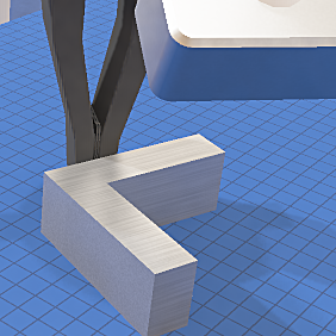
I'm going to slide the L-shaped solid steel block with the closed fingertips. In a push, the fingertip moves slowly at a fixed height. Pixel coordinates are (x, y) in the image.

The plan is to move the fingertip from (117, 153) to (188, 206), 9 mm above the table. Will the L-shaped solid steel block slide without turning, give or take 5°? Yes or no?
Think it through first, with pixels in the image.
In the image, it goes mostly right.
The center of mass is at (130, 217). Projected to the push's height, it's at (129, 228).
The push's line passes above the center of mass.
Pushing right, above the center of mass, turns it clockwise.
Answer: No
